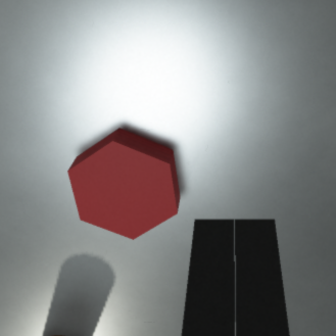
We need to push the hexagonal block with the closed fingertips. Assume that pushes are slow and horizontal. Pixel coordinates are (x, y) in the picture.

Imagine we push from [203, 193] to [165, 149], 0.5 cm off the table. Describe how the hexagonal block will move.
It slides, and turns counterclockwise by about 20° (seen from above).
